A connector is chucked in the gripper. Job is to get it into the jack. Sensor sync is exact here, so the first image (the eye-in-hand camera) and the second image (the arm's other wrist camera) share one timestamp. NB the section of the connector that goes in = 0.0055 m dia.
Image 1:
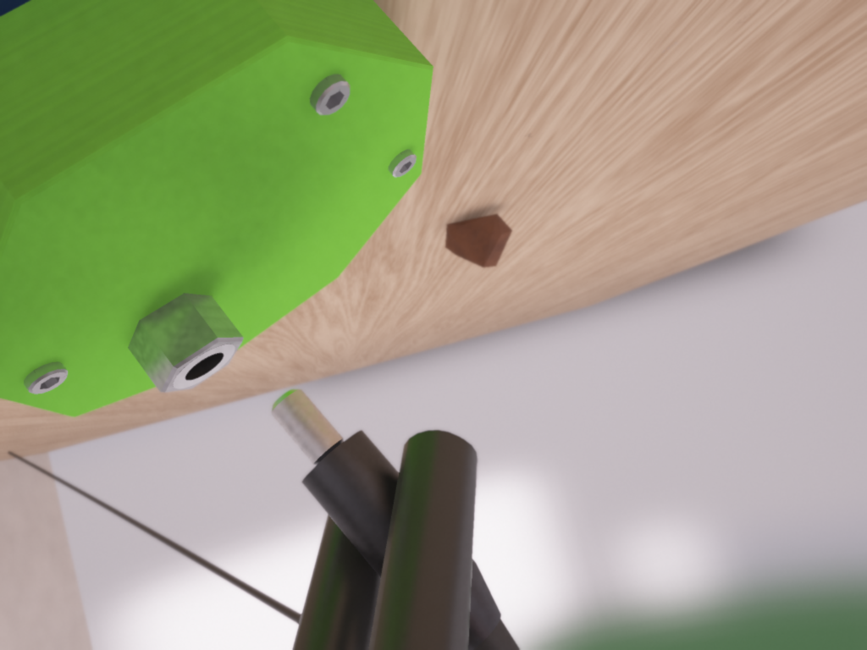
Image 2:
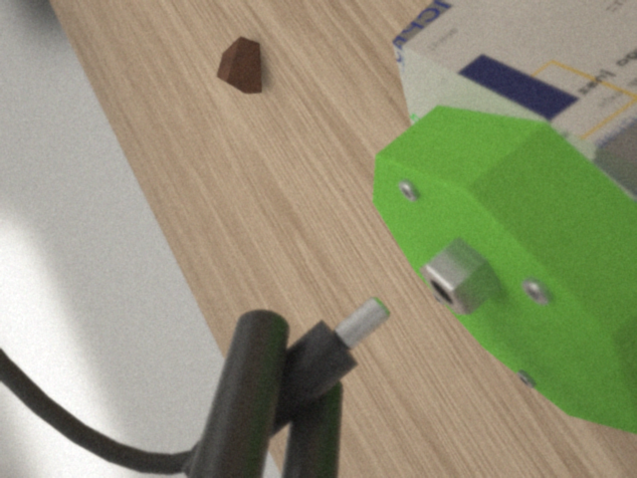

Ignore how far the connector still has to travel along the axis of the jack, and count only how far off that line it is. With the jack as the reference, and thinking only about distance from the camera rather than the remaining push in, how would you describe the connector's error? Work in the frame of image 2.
Further from the camera than the target
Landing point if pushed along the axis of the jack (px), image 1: [246, 350]
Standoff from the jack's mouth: 8.9 mm
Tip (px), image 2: [383, 304]
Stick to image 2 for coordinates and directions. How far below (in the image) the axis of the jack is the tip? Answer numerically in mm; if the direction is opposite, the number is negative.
-5.1
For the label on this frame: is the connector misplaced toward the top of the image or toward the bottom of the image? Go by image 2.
Top
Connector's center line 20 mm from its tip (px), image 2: [303, 372]
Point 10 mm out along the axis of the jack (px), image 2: [399, 327]
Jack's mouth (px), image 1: [204, 366]
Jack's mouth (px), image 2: [441, 291]
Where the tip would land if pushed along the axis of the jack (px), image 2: [418, 275]
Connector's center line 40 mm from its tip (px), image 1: [471, 619]
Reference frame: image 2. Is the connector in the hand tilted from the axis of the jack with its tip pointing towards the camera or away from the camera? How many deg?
Towards, 3 degrees
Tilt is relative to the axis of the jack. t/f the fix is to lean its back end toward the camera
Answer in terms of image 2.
true
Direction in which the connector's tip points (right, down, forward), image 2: [0.77, -0.64, 0.04]
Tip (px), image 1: [283, 397]
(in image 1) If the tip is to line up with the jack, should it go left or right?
Left
